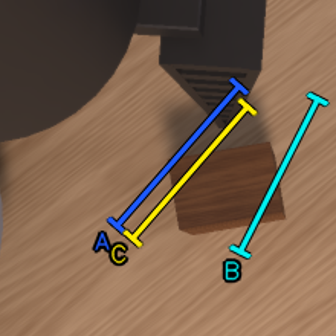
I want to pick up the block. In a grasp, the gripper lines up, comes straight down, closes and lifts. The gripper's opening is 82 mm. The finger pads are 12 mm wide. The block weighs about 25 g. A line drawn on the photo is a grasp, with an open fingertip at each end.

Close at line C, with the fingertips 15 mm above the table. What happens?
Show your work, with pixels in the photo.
Open fingertips: [132, 238] and [247, 106]
Way in: clear.
The fingers overlap it by 13 mm from their tips.
They meet a corner or a slope.
That's too steep for friction to hold.
Answer: It slips out as the fingers close.
